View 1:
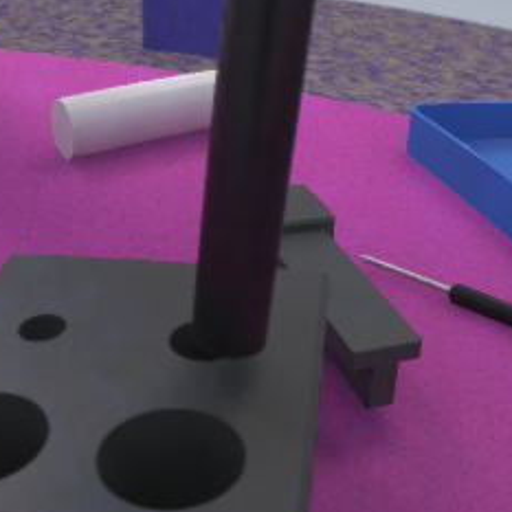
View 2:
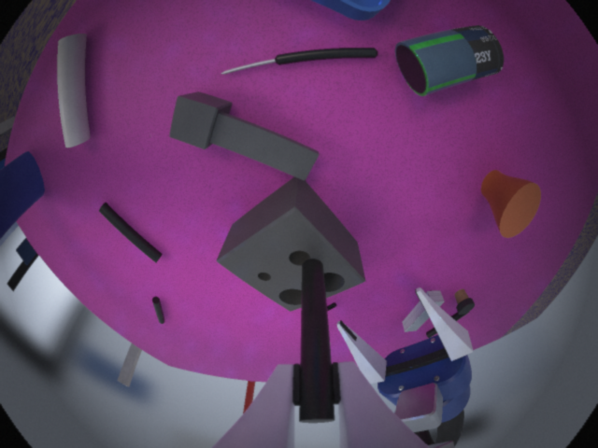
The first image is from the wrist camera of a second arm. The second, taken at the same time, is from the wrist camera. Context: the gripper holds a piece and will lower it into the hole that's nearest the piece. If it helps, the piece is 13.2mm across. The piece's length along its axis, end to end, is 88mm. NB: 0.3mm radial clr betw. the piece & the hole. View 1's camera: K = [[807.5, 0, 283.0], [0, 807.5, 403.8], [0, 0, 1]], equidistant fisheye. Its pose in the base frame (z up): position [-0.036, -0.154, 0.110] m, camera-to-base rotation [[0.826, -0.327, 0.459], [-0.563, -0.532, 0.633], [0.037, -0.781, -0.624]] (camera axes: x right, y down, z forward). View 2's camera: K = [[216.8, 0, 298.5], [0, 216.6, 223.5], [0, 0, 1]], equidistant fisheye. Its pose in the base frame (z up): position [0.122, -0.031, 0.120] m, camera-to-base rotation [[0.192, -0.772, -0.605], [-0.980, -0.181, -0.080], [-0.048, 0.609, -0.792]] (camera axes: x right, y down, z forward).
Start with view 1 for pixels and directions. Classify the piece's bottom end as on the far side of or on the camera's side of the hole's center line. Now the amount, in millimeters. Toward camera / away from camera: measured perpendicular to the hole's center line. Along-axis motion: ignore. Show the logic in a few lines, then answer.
View 1: leading end at (228, 338), hole at (205, 339)
View 2: leading end at (312, 266), hole at (299, 258)
Let g be the gap along the axis, d the offset away from view 1's camera, and s the offset to the right in view 1
s ≈ 4.1 mm
In view 1 it looks 0.1 mm out along the axis: 0.83 g + 0.56 d - 0.01 s = 0.1
In view 2 it looks 4.6 mm out along the axis: 0.73 g - 0.43 d - 0.53 s = 4.6
Solving: g = 5.0 mm, d = -7.2 mm
Final answer: 7.2 mm to the camera's side
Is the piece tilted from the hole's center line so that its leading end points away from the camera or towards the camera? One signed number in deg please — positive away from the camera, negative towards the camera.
-3
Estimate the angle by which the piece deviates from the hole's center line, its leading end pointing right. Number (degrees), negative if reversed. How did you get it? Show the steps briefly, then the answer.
Leading end at (228, 338)
50 mm back along its center line: (263, 49)
If it were straight, that would be at (230, 51)
The difference has a component of 34.3 px right
At about 6.92 px/mm, that's 34.3 / 6.92 = 5.0 mm
Its back end leans asin(5.0 / 50) = 6° that way, so its leading end points left
Final answer: -6
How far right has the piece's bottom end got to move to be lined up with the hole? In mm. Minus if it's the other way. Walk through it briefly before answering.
Leading end at (228, 338), hole at (205, 339)
Gap along the axis ≈ 5.1 mm
Pushed straight in, it lands at (228, 362)
Its miss has a component of 22.6 px right
Scale that way ≈ 5.55 px/mm
Offset = 22.6 / 5.55 = 4.1 mm
Final answer: -4.1
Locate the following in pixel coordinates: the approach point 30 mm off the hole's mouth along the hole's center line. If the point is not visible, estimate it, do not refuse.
(203, 188)
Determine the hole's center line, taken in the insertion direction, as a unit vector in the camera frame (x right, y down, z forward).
[-0.04, 0.78, 0.62]
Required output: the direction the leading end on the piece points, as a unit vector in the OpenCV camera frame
[-0.13, 0.81, 0.57]
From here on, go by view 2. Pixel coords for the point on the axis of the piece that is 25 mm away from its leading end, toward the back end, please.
(313, 298)
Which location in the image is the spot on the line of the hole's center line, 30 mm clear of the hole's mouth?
(297, 299)
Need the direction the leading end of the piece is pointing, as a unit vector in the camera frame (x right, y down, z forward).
[0.02, -0.52, 0.85]
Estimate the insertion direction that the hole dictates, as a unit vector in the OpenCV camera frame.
[0.05, -0.61, 0.79]
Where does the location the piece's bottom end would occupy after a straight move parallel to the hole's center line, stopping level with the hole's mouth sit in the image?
(312, 260)
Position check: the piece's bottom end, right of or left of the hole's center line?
Right
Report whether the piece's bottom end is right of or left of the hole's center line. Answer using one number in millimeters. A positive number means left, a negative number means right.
-8.1
